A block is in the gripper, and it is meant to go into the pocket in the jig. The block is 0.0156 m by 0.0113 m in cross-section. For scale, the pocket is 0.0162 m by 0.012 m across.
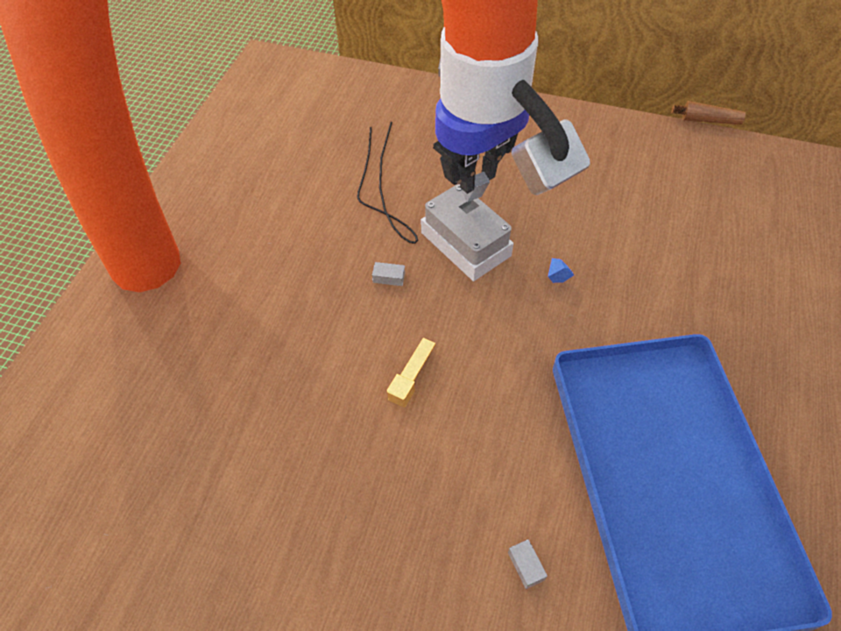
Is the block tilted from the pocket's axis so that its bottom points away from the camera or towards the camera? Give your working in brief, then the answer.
Bottom at (471, 194)
20 mm back along its center line: (477, 183)
If it were straight, that would be at (472, 178)
The difference has a component of 3.9 px towards the camera
At about 0.79 px/mm, that's 3.9 / 0.79 = 4.9 mm
Its tail end leans asin(4.9 / 20) = 14° that way, so its bottom points away from the camera
Final answer: away

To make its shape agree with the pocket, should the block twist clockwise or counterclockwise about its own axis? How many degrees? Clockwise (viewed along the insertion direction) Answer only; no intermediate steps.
11° counterclockwise

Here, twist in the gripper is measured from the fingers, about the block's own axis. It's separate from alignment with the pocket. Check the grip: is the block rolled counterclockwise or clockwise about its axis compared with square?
clockwise

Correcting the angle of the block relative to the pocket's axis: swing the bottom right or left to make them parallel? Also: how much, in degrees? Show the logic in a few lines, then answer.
Bottom at (471, 194)
20 mm back along its center line: (477, 183)
If it were straight, that would be at (472, 178)
The difference has a component of 5.1 px right
At about 1.12 px/mm, that's 5.1 / 1.12 = 4.6 mm
Its tail end leans asin(4.6 / 20) = 13° that way, so its bottom points left
Final answer: 13° right

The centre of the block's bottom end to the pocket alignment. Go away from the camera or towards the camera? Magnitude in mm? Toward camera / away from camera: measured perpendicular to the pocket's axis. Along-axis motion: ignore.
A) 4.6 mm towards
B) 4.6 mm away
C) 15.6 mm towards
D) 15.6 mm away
A

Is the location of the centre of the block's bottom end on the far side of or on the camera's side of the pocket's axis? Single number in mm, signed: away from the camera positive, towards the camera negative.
+4.6
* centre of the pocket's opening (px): (469, 206)
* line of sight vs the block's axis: 32°
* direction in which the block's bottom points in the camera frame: [-0.19, 0.32, 0.93]
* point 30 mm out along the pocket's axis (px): (470, 182)
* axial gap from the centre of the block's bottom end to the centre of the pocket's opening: 11.0 mm
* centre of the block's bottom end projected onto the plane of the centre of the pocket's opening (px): (470, 202)
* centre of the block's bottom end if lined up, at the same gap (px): (469, 197)
